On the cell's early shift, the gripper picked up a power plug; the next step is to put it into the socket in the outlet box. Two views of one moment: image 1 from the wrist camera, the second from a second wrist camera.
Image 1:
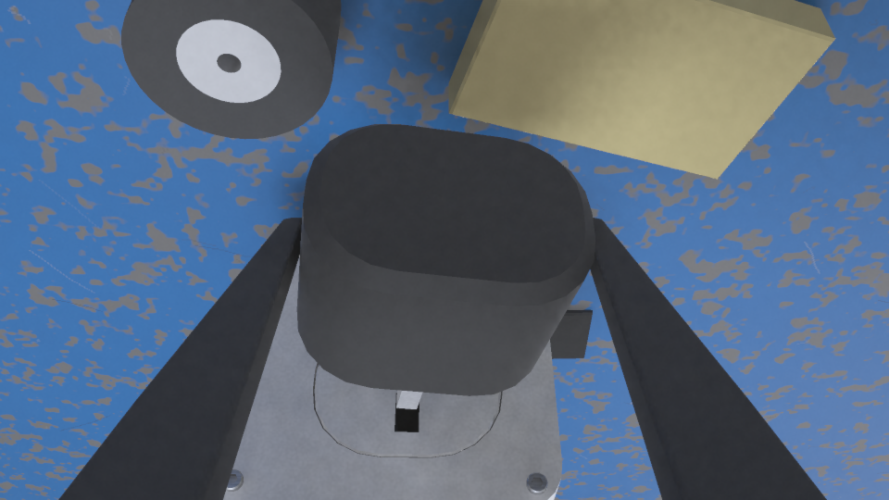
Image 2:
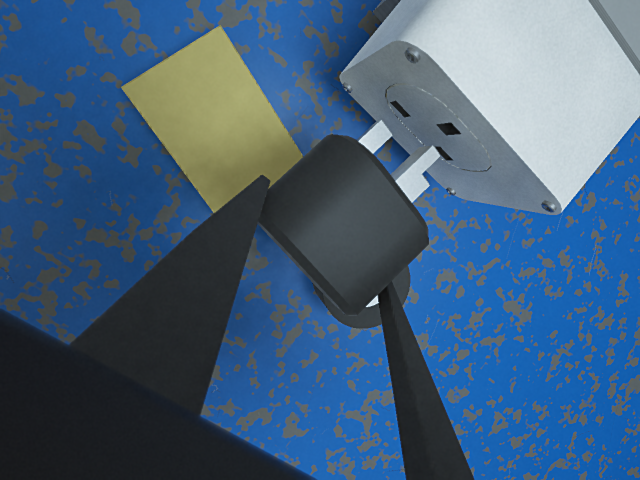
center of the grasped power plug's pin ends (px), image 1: (407,357)
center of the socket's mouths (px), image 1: (408,380)
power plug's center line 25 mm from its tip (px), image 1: (427,294)
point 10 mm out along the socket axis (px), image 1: (407,356)
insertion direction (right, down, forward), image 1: [-0.02, 0.63, 0.78]
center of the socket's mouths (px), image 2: (436,130)
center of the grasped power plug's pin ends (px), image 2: (418,151)
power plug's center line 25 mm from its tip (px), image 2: (362,204)
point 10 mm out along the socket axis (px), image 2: (416,154)
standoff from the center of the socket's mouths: 9 mm
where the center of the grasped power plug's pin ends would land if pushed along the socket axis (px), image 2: (435,130)
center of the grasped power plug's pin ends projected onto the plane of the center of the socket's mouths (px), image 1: (408,379)

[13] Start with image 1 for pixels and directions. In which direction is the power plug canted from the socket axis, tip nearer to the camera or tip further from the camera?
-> further

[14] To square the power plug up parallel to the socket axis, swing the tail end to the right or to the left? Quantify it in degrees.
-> left, 9 degrees

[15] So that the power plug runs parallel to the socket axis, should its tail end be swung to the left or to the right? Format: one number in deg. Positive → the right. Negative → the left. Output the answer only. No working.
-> -9

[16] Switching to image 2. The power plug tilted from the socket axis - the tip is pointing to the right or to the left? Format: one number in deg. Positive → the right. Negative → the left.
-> +7

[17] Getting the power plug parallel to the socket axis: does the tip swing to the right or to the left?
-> left
